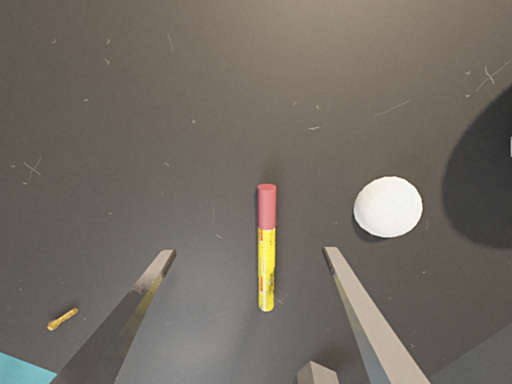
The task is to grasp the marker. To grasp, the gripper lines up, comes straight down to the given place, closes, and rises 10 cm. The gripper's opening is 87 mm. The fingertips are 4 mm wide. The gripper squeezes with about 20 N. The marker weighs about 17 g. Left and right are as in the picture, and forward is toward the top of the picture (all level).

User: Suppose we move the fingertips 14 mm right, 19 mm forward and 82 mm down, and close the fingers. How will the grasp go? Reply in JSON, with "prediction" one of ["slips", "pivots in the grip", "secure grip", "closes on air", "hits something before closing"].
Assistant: {"prediction": "closes on air"}

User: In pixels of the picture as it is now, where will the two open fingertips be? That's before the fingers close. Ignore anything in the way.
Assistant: (219, 178) and (318, 175)

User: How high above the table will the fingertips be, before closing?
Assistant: 7 mm

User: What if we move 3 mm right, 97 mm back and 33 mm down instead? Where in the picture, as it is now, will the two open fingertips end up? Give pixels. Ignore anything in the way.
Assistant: (205, 321) and (305, 320)

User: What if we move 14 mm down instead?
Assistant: (183, 239) and (317, 236)

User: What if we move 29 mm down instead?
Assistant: (189, 227) and (312, 224)

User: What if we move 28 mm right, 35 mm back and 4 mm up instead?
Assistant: (224, 301) and (362, 299)
